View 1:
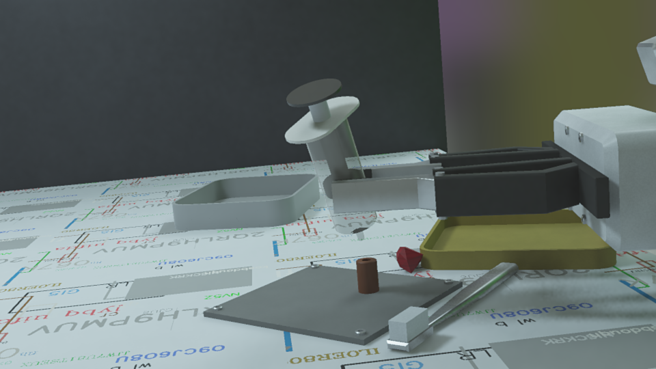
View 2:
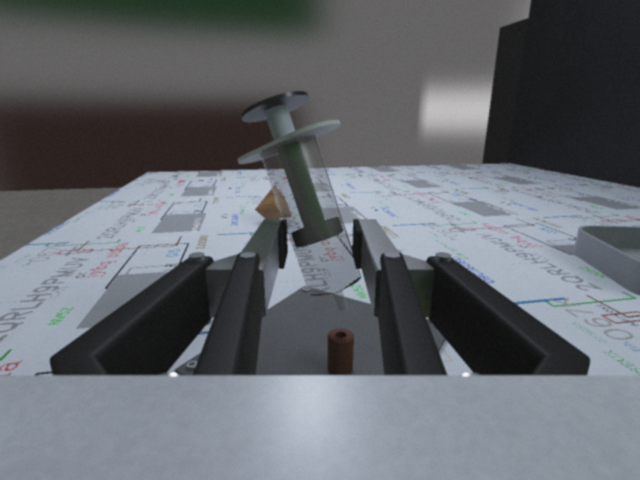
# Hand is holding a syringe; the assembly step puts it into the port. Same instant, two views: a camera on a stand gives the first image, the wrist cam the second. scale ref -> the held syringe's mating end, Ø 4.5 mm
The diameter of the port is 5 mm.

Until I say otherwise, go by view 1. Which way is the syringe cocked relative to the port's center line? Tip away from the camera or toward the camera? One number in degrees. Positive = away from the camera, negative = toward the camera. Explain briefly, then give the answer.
If it were straight, the syringe would be seen about 77° from end-on
It's seen about 59° from end-on
Its top leans 77 - 59 = 18° toward the camera, so its tip points away from the camera
Final answer: +18
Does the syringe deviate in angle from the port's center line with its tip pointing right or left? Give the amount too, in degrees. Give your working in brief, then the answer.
Tip at (361, 239)
50 mm back along its center line: (336, 160)
If it were straight, that would be at (354, 148)
The difference has a component of 18.6 px left
At about 1.9 px/mm, that's 18.6 / 1.9 = 9.8 mm
Its top leans asin(9.8 / 50) = 11° that way, so its tip points right
Final answer: right, 11°
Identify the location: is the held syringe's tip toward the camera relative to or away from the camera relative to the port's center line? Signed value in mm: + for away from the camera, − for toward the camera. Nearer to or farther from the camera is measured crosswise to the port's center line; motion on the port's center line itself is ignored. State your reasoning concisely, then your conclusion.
View 1: tip at (361, 239), port at (366, 259)
View 2: tip at (343, 309), port at (340, 334)
Let g be the gap along the axis, d the offset away from view 1's camera, and s the offset to the right in view 1
s ≈ -1.7 mm
In view 1 it looks 11.5 mm out along the axis: 0.97 g + 0.26 d = 11.5
In view 2 it looks 0.9 mm across the axis (right is positive): 0.99 d + 0.13 s = 0.9
Solving: g = 11.6 mm, d = 1.1 mm
Final answer: +1.1
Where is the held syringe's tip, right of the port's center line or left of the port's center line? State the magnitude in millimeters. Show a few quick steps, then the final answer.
Tip at (361, 239), port at (366, 259)
Gap along the axis ≈ 11.6 mm
Pushed straight in, it lands at (363, 259)
Its miss has a component of 3.1 px left
Scale that way ≈ 1.83 px/mm
Offset = 3.1 / 1.83 = 1.7 mm
Final answer: left, 1.7 mm
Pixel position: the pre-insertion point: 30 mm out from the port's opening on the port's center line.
(361, 206)
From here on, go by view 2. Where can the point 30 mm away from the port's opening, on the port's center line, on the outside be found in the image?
(342, 271)
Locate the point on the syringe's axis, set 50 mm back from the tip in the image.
(306, 199)
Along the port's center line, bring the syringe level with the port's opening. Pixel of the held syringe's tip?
(342, 332)
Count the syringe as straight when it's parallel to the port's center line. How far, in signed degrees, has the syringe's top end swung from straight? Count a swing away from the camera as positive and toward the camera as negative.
+9°
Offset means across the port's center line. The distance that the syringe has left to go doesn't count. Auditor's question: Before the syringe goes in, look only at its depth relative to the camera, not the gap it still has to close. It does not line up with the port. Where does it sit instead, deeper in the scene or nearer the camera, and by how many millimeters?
Deeper in the scene, 1.8 mm
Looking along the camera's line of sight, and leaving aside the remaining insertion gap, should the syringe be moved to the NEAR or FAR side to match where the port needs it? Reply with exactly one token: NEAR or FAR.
NEAR
